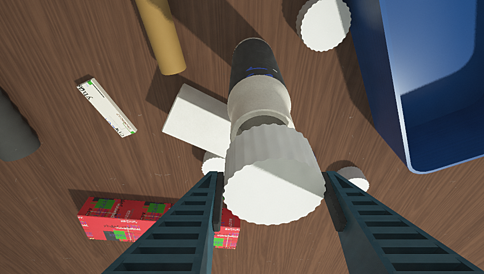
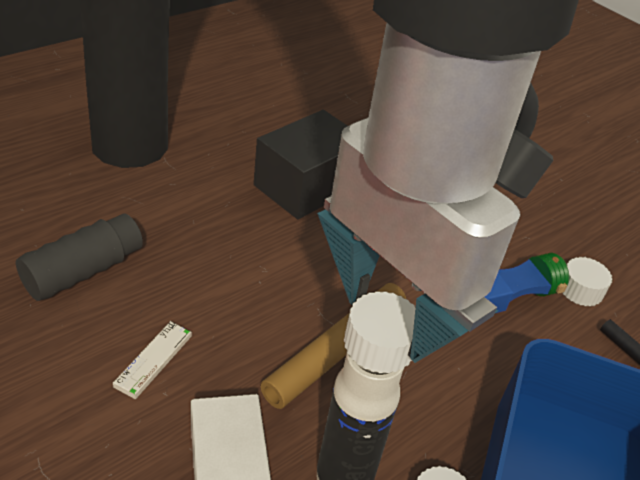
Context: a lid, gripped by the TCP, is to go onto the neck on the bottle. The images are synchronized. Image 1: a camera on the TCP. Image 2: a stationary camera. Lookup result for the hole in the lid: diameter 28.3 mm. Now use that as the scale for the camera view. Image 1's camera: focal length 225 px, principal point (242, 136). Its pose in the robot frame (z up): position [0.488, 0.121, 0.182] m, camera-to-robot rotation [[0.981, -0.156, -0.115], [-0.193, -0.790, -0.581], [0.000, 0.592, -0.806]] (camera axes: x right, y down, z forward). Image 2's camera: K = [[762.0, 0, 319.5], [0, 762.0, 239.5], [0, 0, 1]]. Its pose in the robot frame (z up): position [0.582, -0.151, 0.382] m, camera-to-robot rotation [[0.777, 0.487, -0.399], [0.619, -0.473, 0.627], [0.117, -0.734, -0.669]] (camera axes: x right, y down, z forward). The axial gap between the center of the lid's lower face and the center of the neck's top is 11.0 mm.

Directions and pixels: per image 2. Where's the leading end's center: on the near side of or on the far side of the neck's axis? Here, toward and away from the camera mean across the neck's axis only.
near side

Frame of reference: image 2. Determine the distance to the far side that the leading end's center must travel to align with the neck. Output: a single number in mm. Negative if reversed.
+2.2

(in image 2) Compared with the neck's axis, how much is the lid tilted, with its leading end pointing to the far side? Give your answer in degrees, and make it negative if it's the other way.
+1
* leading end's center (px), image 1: (268, 159)
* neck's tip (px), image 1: (262, 138)
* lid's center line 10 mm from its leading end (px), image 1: (271, 178)
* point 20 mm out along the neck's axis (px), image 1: (267, 173)
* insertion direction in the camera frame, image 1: [0.00, -0.59, 0.81]
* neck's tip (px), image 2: (376, 355)
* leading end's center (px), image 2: (379, 344)
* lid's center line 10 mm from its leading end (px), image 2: (383, 330)
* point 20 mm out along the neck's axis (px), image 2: (383, 327)
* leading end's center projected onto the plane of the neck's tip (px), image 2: (375, 359)
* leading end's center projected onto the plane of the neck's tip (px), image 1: (265, 141)

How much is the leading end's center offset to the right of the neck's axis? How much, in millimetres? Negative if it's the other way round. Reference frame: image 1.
+1.0

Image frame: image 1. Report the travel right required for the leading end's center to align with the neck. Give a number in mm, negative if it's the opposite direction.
-1.0
